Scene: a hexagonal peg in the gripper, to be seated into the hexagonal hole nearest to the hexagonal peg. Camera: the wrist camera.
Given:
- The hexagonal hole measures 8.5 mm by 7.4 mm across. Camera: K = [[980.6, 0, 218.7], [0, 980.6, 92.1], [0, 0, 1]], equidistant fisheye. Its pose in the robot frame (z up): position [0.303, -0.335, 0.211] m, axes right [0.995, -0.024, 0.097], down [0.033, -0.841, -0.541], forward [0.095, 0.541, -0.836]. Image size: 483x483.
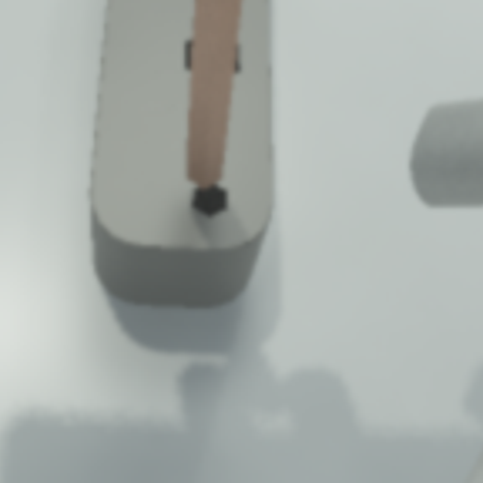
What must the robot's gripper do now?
Tilt the hexagonal peg's tail end 3° right and 3° towards the camera, pivoting on its leading end. Shift the hexagonal peg 2.3 mm right and 1.4 mm towards the camera. Then slide it straight in.

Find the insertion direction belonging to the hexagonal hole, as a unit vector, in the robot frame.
[0.00, 0.00, -1.00]

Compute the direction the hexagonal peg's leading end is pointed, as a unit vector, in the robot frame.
[0.04, -0.06, -1.00]

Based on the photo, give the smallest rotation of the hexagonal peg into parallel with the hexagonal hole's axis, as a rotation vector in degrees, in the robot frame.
[4, 2, 0]

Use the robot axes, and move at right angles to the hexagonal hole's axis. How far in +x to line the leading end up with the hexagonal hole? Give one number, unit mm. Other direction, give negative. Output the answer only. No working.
2.0
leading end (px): [203, 171]
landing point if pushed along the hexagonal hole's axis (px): [200, 190]
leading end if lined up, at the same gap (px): [214, 179]
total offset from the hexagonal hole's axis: 2.7 mm
